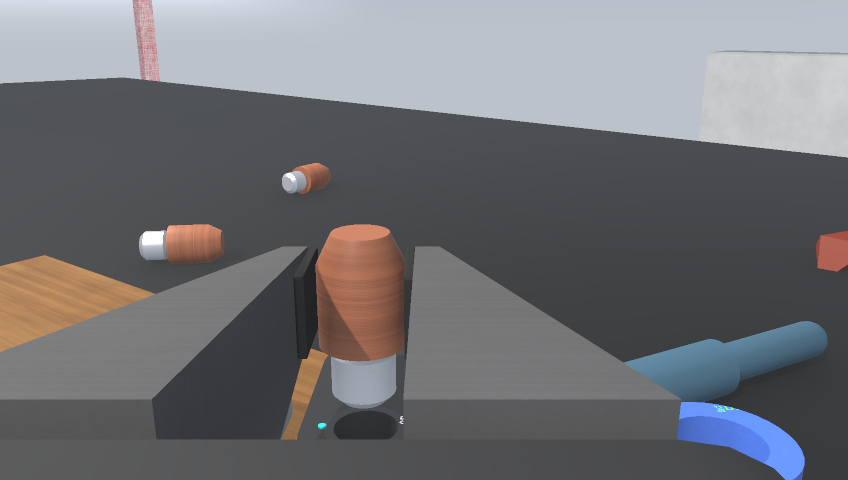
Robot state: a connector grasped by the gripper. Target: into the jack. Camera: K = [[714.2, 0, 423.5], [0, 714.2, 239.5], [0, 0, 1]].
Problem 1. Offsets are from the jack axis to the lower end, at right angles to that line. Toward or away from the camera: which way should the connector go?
Away from the camera
